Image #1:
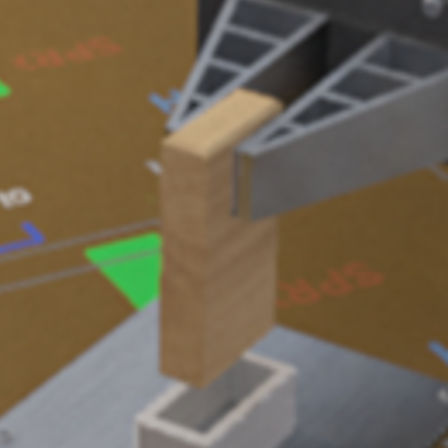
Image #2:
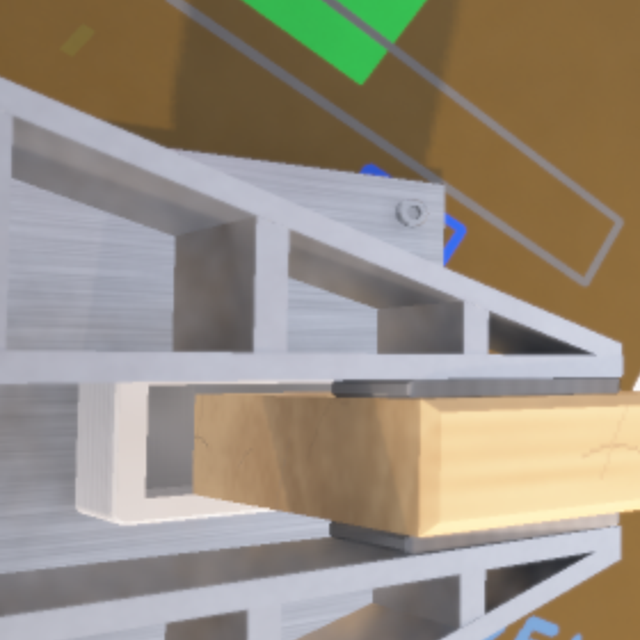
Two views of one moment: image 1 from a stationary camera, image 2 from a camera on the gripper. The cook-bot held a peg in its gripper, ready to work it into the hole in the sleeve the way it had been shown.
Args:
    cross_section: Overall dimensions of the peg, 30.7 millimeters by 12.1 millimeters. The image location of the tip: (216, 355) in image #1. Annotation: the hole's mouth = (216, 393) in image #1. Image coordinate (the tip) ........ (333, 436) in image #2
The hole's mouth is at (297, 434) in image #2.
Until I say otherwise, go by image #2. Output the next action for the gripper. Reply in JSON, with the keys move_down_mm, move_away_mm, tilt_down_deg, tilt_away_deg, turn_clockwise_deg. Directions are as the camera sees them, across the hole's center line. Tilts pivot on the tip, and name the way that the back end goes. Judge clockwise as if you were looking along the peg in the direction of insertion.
{"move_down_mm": 0.1, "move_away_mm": -0.5, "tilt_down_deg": 0, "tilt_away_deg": 0, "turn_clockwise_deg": 0}
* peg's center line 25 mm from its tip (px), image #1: (219, 260)
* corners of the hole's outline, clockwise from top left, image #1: (151, 416), (228, 352), (279, 370), (204, 435)
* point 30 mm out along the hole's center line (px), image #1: (219, 280)
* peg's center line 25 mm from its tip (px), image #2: (420, 443)
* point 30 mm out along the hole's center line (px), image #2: (395, 443)
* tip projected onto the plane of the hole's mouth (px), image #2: (301, 434)
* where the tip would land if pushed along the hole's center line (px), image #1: (215, 394)
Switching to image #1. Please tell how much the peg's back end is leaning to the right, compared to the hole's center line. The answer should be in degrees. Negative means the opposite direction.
0
